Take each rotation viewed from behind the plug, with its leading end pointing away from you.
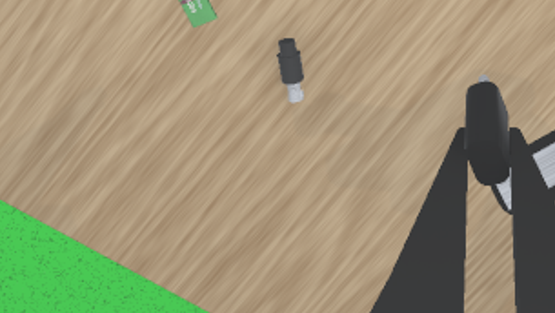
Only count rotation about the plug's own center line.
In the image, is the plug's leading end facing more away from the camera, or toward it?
Away
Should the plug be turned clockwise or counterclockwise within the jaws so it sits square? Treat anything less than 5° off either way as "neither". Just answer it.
Clockwise
